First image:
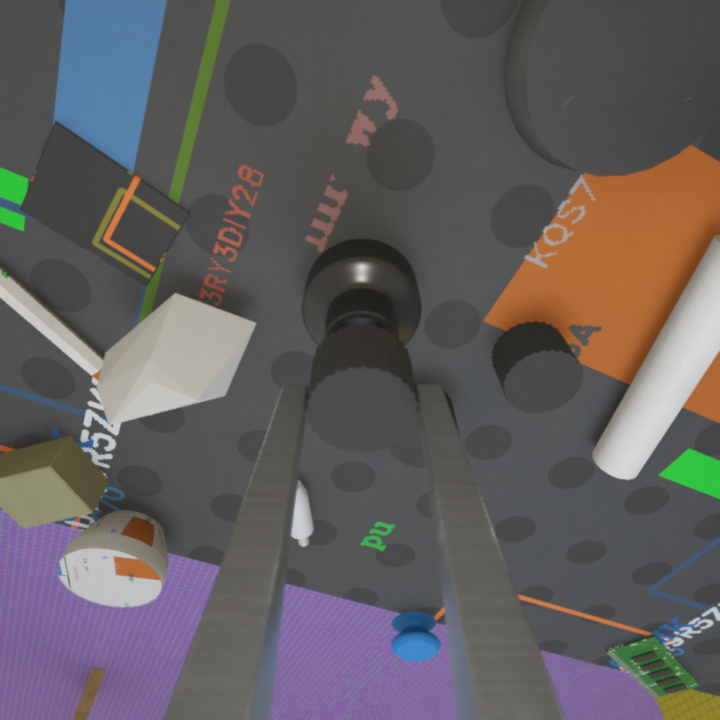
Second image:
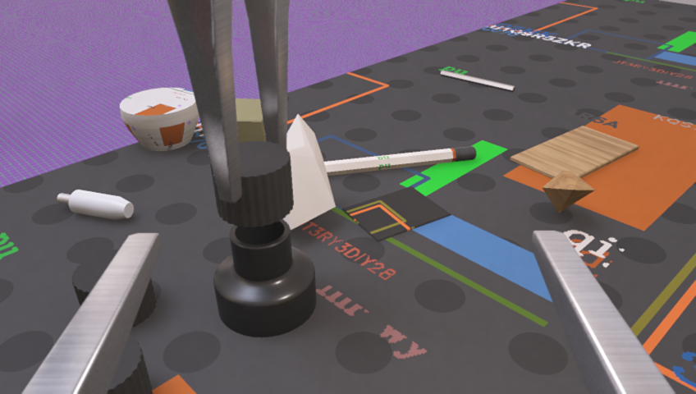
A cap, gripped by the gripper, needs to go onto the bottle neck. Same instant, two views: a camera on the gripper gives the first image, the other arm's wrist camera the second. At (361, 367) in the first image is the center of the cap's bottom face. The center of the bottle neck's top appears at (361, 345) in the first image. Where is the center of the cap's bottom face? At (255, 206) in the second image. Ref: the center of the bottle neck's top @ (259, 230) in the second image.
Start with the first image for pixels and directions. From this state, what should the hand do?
It's lined up and straight, so push it straight on.
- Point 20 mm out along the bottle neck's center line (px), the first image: (361, 385)
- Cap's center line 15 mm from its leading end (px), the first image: (362, 400)
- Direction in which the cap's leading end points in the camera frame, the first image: [0.00, -0.56, 0.83]
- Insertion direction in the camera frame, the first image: [0.01, -0.56, 0.83]
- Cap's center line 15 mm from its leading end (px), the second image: (251, 170)
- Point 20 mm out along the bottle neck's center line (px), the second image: (254, 184)
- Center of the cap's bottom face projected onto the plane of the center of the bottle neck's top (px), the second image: (258, 230)
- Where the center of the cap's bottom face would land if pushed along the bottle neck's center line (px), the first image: (361, 346)
